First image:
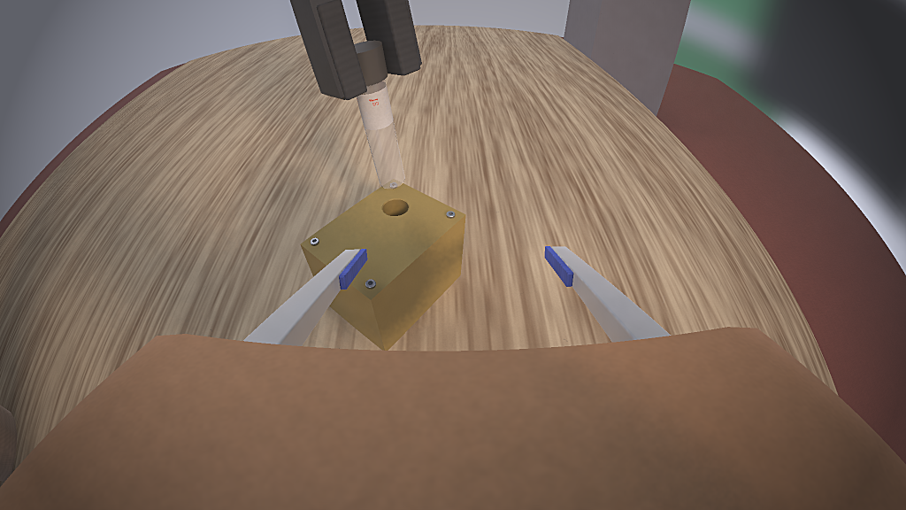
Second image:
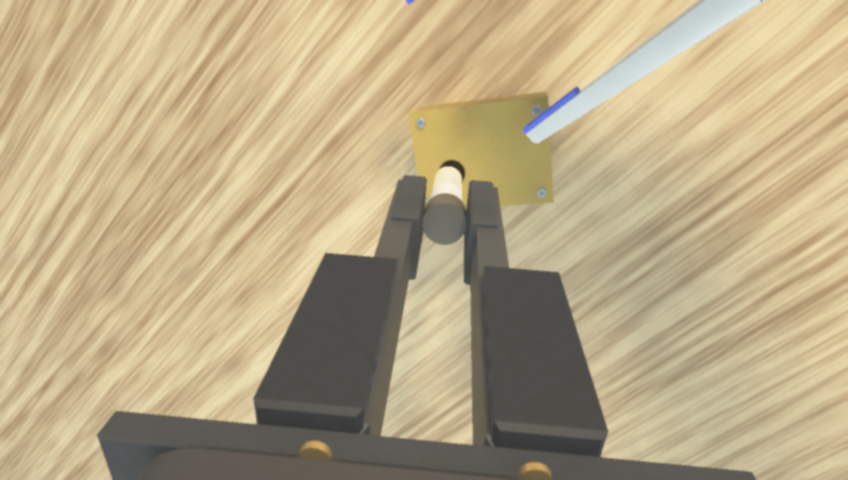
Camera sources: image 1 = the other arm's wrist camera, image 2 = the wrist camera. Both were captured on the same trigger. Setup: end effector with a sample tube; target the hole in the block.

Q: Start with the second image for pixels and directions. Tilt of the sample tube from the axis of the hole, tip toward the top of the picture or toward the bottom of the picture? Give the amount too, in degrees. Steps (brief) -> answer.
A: Tip at [448, 179]
50 mm back along its center line: [445, 209]
If it were straight, that would be at [428, 206]
The difference has a component of 2.5 px toward the bottom of the picture
At about 2.56 px/mm, that's 2.5 / 2.56 = 1.0 mm
Its back end leans asin(1.0 / 50) = 1° that way, so its tip points toward the top of the picture
=> 1° up
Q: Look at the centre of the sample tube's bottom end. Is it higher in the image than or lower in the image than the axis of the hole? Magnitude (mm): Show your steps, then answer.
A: Tip at [448, 179], hole at [451, 173]
Gap along the axis ≈ 17.0 mm
Pushed straight in, it lands at [453, 172]
Its miss has a component of 0.9 px toward the top of the picture
Scale that way ≈ 1.98 px/mm
Offset = 0.9 / 1.98 = 0.5 mm
=> 0.5 mm higher
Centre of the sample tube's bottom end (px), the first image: [392, 181]
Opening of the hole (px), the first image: [395, 206]
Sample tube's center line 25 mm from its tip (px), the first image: [382, 138]
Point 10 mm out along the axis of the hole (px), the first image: [394, 191]
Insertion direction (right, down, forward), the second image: [0.19, -0.31, 0.93]
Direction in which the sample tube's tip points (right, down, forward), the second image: [0.06, -0.34, 0.94]
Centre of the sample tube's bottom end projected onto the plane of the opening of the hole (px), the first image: [395, 207]
